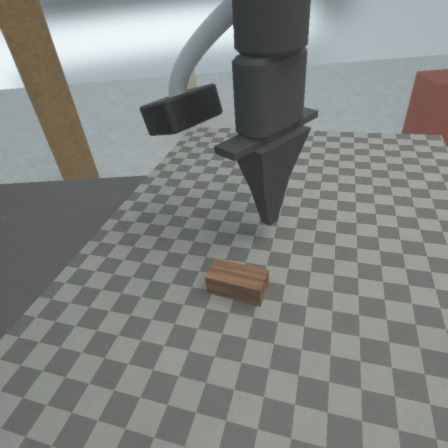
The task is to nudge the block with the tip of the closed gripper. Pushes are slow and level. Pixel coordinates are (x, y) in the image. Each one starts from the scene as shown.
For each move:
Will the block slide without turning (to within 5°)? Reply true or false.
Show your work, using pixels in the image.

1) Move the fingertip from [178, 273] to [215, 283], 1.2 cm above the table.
Center of mass: [237, 281]
Looking along the push, its line passes 1.0 cm right of the center of mass.
Pushing on the right turns it counterclockwise.
Answer: false

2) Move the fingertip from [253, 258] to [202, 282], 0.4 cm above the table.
Center of mass: [237, 281]
Looking along the push, its line passes 1.8 cm right of the center of mass.
Pushing on the right turns it counterclockwise.
Answer: false
